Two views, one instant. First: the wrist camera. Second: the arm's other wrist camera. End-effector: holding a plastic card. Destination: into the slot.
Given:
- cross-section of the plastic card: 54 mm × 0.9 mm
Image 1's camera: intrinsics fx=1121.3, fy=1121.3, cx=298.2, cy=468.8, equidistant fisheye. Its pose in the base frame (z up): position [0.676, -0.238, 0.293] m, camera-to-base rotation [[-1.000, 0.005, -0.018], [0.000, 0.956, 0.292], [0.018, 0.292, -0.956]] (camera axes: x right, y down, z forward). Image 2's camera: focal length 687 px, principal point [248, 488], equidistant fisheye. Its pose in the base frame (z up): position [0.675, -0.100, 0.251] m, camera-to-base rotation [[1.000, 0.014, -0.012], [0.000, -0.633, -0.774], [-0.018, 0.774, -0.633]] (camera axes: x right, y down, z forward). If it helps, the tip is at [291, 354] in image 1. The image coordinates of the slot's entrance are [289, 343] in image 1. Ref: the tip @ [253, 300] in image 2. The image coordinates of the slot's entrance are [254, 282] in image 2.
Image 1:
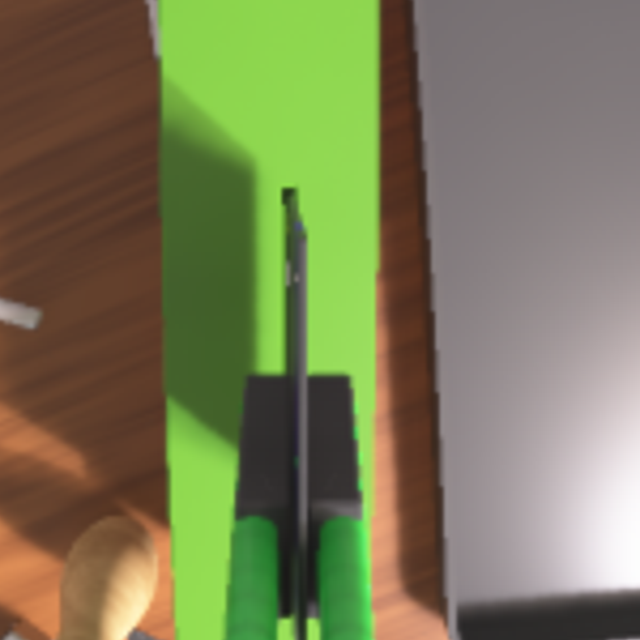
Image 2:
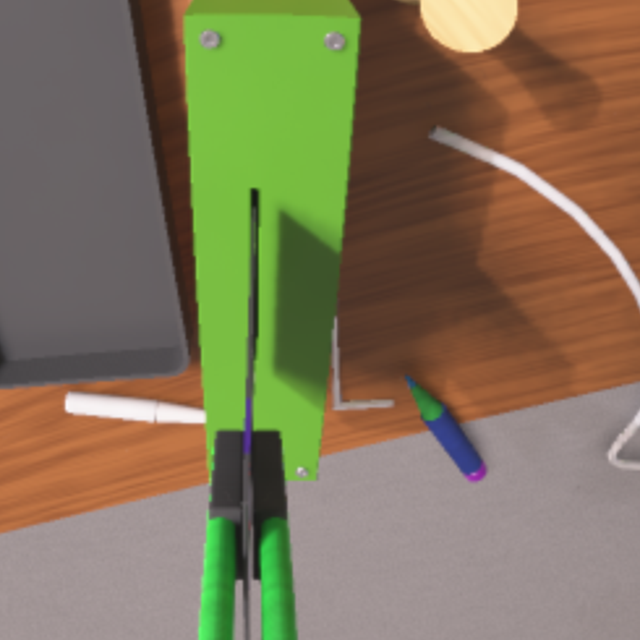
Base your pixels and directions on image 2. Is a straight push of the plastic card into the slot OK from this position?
Yes. It's lined up and straight, so guide it straight in.
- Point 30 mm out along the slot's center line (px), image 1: [291, 380]
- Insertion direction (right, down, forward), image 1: [-0.02, -0.29, 0.96]
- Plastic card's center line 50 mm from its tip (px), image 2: [249, 444]
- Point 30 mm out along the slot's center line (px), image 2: [253, 354]
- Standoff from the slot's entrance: 9 mm
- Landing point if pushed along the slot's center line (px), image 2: [253, 281]
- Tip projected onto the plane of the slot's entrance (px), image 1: [290, 345]
